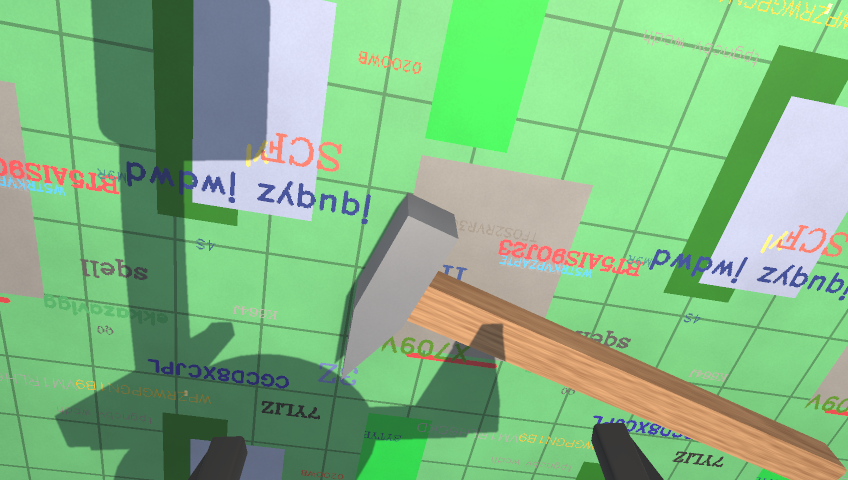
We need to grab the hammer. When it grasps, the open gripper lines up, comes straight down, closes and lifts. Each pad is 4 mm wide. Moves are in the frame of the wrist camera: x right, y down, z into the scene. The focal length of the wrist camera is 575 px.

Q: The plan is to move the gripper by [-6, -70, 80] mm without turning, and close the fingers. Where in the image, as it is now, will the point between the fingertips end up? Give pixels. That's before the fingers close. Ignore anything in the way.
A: [405, 194]

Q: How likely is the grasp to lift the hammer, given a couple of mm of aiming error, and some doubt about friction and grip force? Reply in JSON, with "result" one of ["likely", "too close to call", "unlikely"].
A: {"result": "unlikely"}

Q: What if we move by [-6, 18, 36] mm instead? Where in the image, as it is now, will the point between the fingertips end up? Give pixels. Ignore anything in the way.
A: [402, 455]
